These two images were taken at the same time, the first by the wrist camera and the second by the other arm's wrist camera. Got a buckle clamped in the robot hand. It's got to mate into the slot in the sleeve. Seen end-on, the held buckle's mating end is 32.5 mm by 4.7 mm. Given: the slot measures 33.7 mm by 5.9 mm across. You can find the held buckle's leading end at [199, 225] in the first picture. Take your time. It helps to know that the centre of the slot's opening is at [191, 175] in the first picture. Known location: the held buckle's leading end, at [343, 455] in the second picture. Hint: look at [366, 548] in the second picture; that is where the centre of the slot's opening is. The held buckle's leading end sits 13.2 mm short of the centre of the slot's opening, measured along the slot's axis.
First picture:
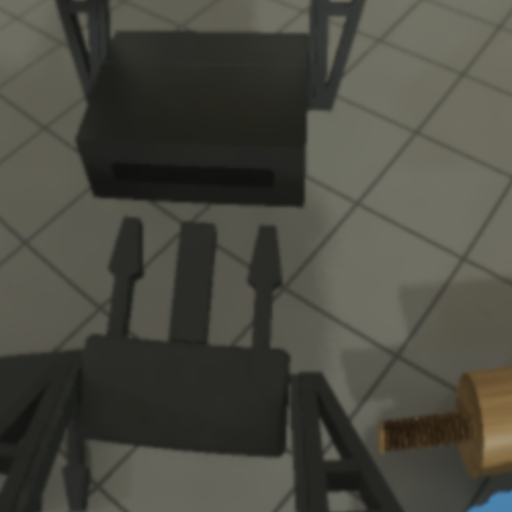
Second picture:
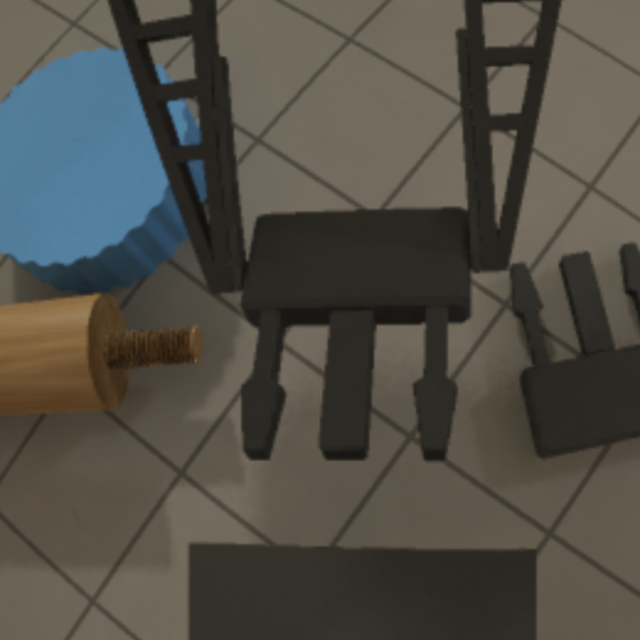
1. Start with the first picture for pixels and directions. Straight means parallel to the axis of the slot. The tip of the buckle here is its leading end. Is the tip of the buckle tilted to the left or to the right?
The tip is tilted to the left.

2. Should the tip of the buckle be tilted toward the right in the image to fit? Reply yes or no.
yes

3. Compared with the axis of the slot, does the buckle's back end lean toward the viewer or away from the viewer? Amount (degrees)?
15.0 deg away

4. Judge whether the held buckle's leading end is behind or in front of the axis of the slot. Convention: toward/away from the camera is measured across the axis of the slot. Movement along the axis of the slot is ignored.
in front
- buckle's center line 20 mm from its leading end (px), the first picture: [189, 328]
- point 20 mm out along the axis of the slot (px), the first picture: [177, 256]
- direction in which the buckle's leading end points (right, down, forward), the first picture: [0.05, -0.85, 0.52]
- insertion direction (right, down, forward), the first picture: [0.06, -0.68, 0.73]
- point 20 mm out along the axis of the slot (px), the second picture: [368, 409]
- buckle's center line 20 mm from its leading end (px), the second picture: [352, 333]
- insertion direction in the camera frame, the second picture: [0.00, 0.98, -0.22]
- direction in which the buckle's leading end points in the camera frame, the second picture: [0.00, 0.88, -0.47]
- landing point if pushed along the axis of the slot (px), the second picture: [341, 547]
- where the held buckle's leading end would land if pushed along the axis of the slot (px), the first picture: [207, 173]
